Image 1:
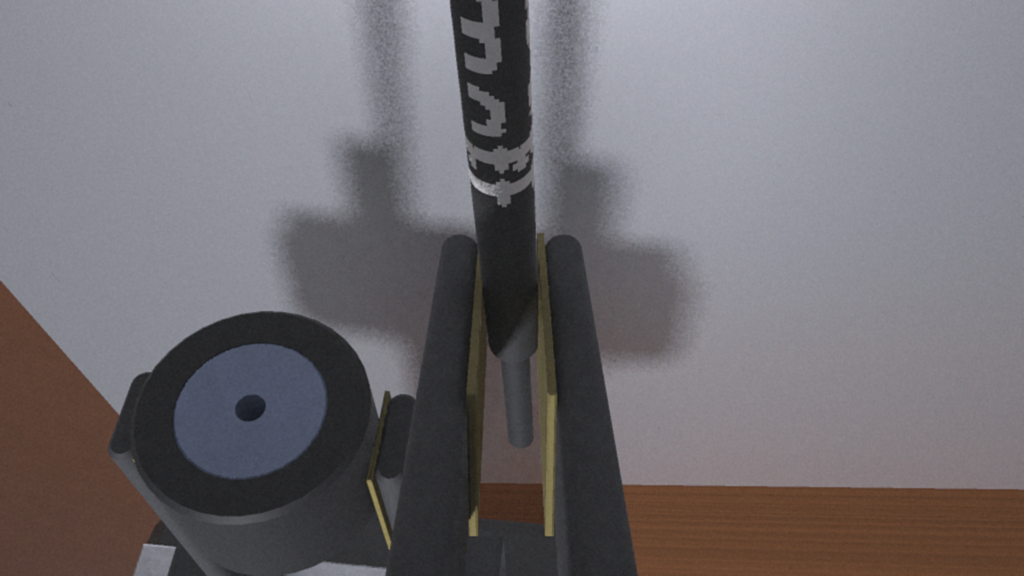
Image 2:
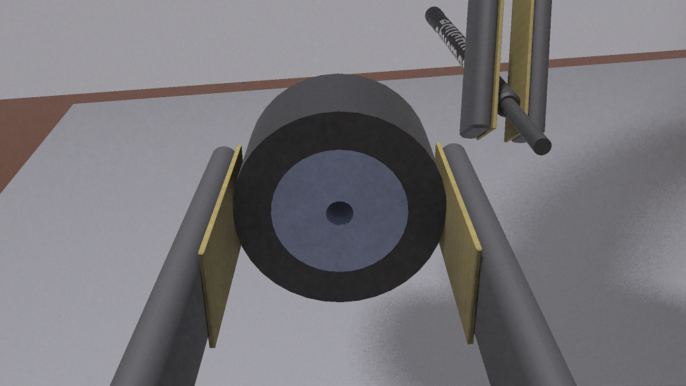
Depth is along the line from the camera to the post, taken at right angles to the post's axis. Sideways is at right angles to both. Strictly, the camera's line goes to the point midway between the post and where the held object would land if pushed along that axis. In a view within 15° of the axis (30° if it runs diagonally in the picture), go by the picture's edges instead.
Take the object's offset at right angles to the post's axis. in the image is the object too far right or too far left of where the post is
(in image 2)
too far left

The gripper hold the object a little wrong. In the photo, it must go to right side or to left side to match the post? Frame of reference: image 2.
Right side
